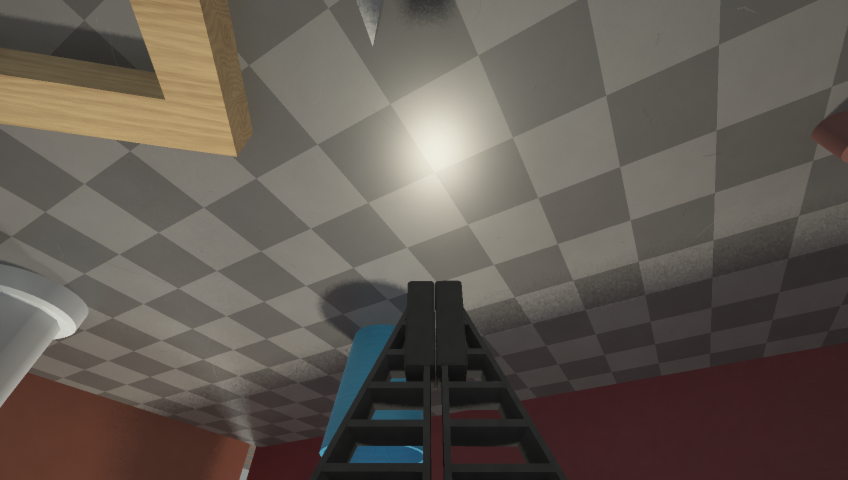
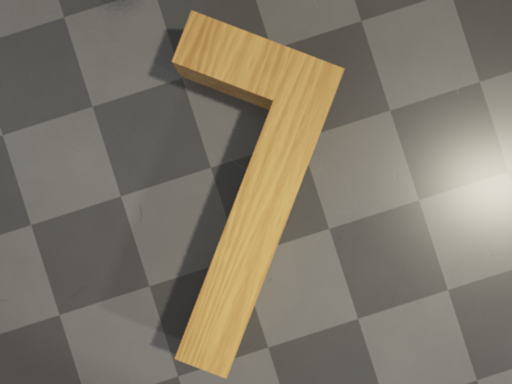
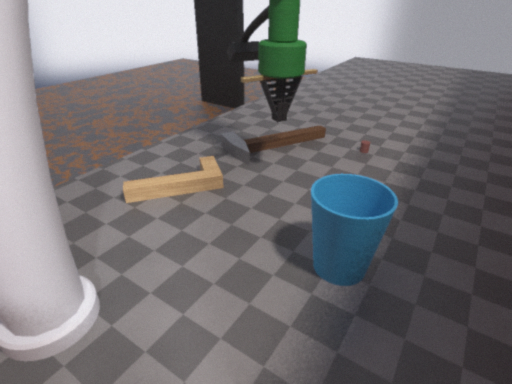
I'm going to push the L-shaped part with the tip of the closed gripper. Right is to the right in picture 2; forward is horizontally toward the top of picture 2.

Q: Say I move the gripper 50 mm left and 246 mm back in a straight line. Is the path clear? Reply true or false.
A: true
